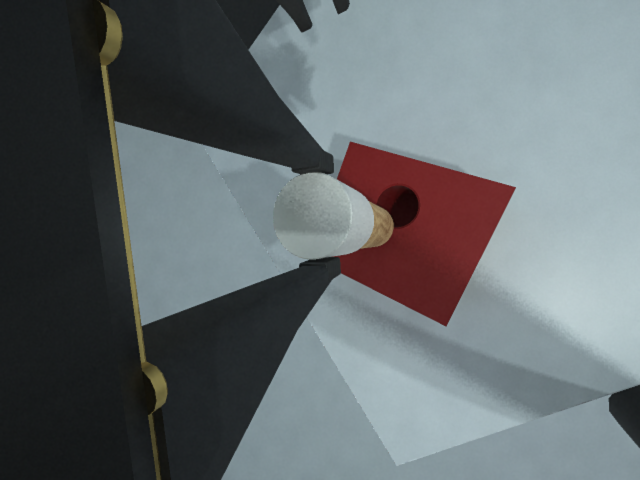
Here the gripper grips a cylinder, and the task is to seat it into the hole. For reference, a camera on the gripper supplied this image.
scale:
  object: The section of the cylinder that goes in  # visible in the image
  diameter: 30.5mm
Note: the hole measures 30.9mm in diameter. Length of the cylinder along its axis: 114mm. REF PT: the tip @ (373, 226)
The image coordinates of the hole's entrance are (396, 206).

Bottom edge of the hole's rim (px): (395, 227)
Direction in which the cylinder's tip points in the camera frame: [0.40, -0.03, 0.92]
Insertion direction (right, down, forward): [0.47, -0.05, 0.88]

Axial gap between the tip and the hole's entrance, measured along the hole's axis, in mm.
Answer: Hard to tell from nearly end-on: about 0 to 17 mm. A look from the side would settle it.
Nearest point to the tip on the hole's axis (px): (395, 206)
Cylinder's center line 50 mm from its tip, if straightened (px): (348, 225)

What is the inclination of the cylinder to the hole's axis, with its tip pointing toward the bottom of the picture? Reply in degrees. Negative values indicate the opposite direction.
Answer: 1.1

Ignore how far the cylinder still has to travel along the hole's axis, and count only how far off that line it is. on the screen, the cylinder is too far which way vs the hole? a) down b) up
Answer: a

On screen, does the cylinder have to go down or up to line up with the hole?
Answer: Up

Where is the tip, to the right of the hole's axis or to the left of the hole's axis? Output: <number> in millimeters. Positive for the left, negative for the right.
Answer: 16.4

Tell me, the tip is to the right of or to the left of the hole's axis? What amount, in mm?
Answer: Left, 16.4 mm

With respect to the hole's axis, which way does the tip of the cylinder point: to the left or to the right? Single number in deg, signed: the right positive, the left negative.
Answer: -4.5

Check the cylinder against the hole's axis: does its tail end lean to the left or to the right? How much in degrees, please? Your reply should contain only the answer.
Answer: Right, 4.5°
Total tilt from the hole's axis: 4.6°
